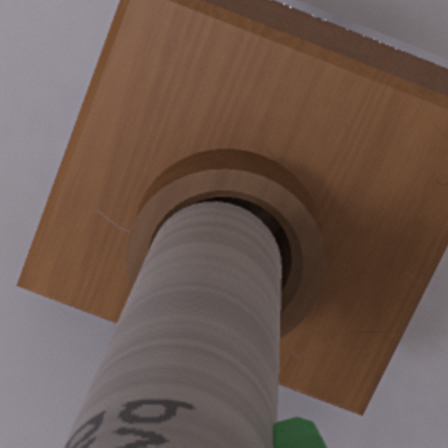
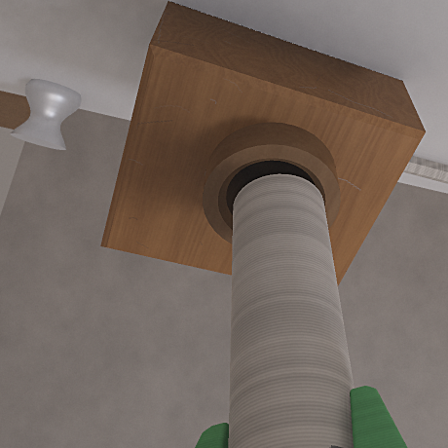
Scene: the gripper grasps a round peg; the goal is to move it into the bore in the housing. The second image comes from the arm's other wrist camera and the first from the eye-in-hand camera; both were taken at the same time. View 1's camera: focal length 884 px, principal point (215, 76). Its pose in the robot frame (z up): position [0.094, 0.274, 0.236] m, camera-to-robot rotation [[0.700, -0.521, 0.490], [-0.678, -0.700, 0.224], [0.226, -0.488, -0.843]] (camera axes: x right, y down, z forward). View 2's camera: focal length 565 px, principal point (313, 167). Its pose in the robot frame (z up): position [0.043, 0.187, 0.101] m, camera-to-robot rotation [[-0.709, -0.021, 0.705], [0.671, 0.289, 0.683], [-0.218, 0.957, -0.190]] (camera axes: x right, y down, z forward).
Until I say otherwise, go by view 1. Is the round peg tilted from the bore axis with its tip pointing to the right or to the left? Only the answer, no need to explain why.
Right
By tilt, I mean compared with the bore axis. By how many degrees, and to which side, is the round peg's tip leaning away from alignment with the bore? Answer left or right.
2.1 degrees, right
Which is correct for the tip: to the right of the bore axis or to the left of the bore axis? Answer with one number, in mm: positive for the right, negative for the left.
-2
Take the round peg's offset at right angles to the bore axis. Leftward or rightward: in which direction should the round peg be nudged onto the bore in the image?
Rightward
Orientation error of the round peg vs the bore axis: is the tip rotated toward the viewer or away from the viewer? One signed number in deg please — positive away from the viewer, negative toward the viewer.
4.6
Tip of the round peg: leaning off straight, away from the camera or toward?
Away
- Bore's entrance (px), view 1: (225, 263)
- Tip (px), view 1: (214, 265)
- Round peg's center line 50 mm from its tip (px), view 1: (181, 416)
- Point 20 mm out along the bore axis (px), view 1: (219, 319)
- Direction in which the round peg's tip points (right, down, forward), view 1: [0.08, -0.16, 0.98]
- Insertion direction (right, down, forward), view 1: [0.05, -0.25, 0.97]
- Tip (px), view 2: (278, 208)
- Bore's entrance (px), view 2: (272, 202)
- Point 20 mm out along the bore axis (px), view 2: (272, 255)
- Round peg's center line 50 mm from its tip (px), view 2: (291, 385)
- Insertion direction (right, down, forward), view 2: [-0.07, -0.57, 0.82]
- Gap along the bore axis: 2 mm
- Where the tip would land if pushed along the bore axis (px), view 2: (278, 204)
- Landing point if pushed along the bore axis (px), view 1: (215, 260)
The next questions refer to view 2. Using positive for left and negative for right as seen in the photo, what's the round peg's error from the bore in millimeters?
-2 mm
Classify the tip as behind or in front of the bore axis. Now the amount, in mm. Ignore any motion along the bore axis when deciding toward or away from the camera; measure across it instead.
0 mm
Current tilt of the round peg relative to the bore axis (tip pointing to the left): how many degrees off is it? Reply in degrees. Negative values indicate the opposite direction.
1.7
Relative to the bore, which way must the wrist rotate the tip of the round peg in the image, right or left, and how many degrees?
Right, 1.7 degrees
